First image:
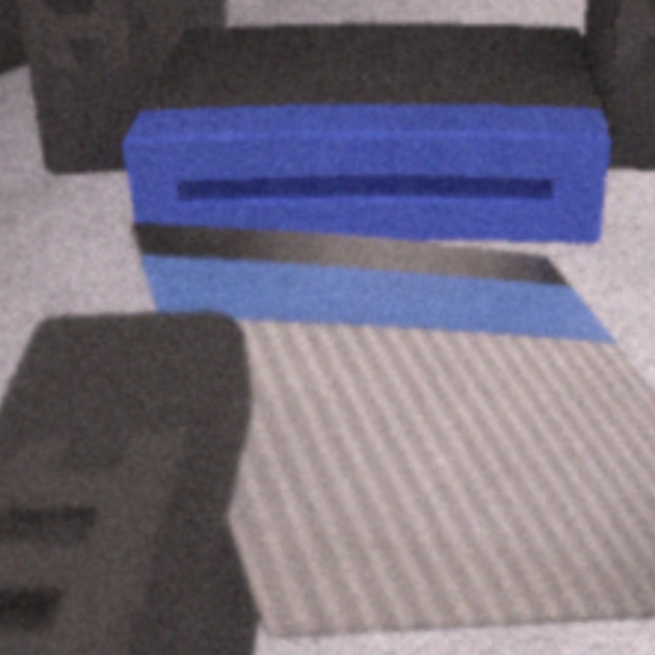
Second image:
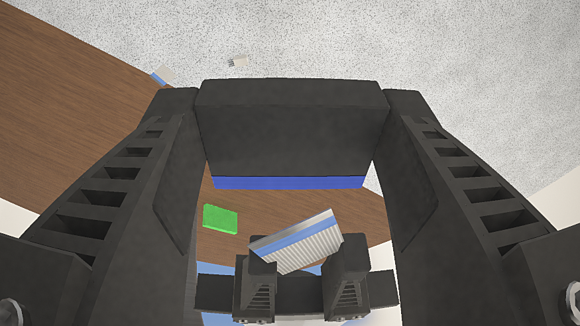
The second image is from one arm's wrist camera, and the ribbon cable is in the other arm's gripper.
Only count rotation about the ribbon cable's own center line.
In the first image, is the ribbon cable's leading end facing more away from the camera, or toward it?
Away
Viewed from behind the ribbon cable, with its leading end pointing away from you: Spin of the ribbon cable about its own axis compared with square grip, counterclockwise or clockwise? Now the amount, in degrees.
Clockwise, 17 degrees
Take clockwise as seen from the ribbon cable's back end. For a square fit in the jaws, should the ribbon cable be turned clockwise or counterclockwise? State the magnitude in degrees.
Counterclockwise, 17 degrees
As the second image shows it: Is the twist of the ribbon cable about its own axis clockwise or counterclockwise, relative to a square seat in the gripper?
Counterclockwise
